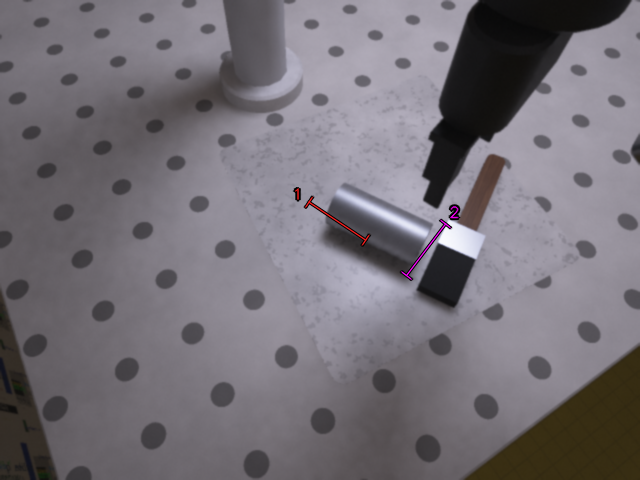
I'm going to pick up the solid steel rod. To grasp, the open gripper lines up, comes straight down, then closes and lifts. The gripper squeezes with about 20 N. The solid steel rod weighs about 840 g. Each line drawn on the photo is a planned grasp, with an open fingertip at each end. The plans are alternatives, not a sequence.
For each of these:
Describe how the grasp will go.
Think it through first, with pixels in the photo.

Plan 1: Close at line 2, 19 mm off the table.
Open fingertips: (406, 275) and (445, 224)
Way in: clear.
The fingers overlap it by 21 mm from their tips.
They meet a corner or a slope.
That's too steep for friction to hold.
Answer: It slips out as the fingers close.

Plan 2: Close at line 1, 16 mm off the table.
Open fingertips: (309, 202) and (365, 240)
Way in: a finger hits the solid steel rod at (373, 225).
Answer: A finger hits the solid steel rod on the way in.
